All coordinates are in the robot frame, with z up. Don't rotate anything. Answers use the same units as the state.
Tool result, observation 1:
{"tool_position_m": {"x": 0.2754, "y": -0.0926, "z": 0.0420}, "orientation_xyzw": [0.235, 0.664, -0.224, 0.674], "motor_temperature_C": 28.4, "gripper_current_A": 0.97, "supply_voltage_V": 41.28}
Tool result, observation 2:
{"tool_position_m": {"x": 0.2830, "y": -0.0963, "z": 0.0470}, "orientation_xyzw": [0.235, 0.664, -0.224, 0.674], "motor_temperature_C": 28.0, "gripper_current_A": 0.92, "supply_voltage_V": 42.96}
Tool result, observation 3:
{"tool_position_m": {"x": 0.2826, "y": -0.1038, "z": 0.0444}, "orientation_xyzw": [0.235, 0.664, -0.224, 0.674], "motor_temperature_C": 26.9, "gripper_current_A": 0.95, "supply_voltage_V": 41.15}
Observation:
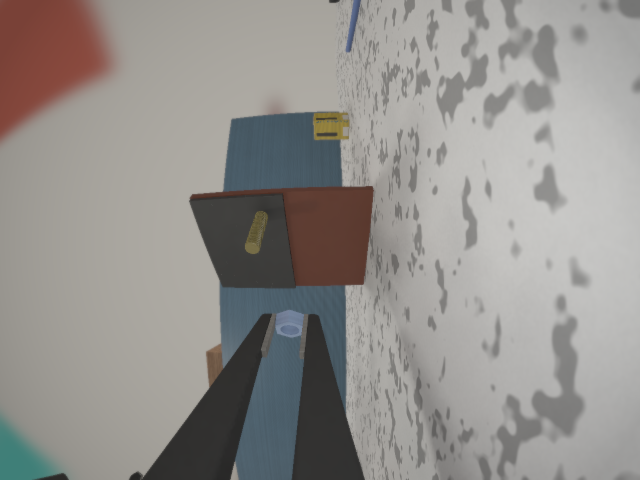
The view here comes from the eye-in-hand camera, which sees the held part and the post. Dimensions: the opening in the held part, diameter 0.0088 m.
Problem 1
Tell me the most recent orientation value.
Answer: [0.235, 0.664, -0.224, 0.674]
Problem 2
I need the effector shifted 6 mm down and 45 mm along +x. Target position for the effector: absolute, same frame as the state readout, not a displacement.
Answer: {"x": 0.3276, "y": -0.1038, "z": 0.0384}
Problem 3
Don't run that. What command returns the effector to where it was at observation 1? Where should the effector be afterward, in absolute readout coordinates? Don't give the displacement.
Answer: {"x": 0.2754, "y": -0.0926, "z": 0.0420}
